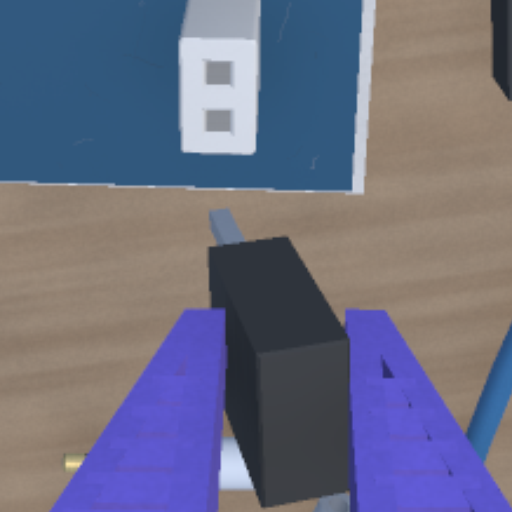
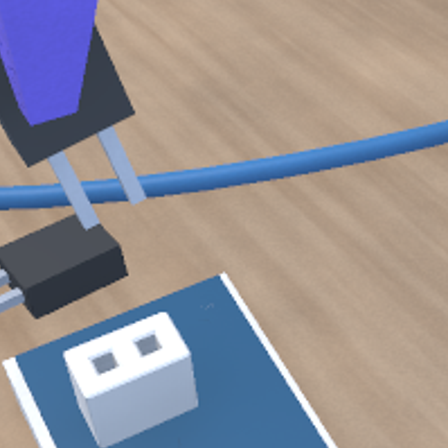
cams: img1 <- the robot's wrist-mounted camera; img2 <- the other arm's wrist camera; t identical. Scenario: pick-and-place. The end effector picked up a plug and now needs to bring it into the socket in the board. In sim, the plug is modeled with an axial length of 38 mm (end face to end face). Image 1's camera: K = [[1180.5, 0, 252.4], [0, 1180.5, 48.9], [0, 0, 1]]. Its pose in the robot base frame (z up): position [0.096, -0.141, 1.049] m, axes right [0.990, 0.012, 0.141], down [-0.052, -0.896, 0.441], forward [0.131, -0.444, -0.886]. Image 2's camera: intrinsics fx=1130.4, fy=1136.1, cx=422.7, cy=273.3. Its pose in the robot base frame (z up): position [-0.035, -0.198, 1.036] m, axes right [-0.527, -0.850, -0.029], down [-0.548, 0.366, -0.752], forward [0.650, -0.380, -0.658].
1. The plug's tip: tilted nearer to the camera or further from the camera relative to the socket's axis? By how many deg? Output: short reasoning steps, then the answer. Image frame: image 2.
Tip at x=113, y=210
10 mm back along its center line: x=88, y=158
If it were straight, that would be at x=104, y=164
The difference has a component of 10.8 px further from the camera
At about 4.68 px/mm, that's 10.8 / 4.68 = 2.3 mm
Its rear end leans asin(2.3 / 10) = 13° that way, so its tip points nearer to the camera
Answer: nearer, 13 deg

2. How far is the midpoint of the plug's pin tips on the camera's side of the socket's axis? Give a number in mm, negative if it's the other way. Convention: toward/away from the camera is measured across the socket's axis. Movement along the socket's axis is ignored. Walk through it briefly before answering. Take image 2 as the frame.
Image 2: tip at x=113, y=210, socket at x=126, y=352
Image 1: tip at x=220, y=247, socket at x=217, y=98
Let g be the gap along the axis, d the offset away from image 2's camera, and s the offset to the right in image 2
s ≈ 2.8 mm
In image 2 it looks 21.8 mm out along the axis: 0.61 g + 0.79 d - 0.01 s = 21.8
In image 1 it looks 2.7 mm across the axis (right is positive): 0.99 d - 0.11 s = 2.7
Solving: g = 31.8 mm, d = 3.0 mm
Answer: -3.0

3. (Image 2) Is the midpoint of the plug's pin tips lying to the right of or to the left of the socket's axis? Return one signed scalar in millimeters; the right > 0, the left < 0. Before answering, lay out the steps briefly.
Tip at x=113, y=210, socket at x=126, y=352
Gap along the axis ≈ 32.0 mm
Pushed straight in, it lands at x=140, y=335
Its miss has a component of 16.5 px to the right
Scale that way ≈ 5.88 px/mm
Offset = 16.5 / 5.88 = 2.8 mm
Answer: 2.8

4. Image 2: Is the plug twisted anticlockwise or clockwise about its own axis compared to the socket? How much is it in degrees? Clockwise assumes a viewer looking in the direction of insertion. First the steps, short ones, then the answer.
Across its tip, its midline runs from x=83, y=226 to x=143, y=195
Matched to the socket, that would run from x=83, y=226 to x=144, y=195
So it's rolled about 2° anticlockwise
Answer: anticlockwise, 2 deg

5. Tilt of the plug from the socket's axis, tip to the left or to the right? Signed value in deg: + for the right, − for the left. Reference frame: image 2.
12

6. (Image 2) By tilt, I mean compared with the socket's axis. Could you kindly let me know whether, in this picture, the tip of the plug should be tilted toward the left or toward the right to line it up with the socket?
The tip should be tilted toward the left.
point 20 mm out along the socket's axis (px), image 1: x=208, y=171
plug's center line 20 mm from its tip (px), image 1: x=259, y=330
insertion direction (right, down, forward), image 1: [0.04, -0.44, 0.90]
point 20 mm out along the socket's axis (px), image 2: x=110, y=278
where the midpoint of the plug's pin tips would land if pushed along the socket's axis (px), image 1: x=233, y=119
